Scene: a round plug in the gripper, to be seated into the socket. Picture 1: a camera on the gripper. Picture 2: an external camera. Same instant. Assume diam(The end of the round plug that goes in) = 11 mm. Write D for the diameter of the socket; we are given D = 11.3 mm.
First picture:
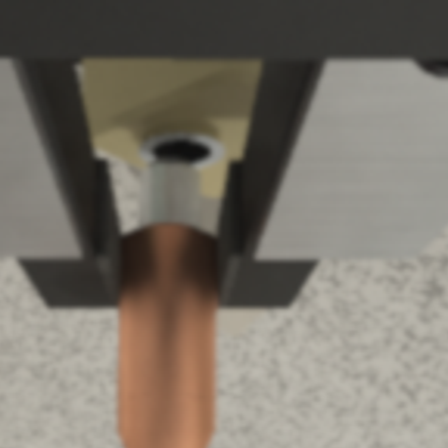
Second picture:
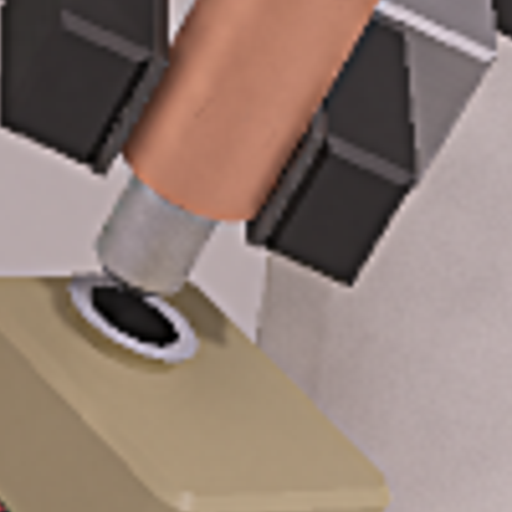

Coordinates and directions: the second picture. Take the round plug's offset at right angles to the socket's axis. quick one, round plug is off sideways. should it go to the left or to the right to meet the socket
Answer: to the right

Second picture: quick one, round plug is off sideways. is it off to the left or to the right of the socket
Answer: to the left
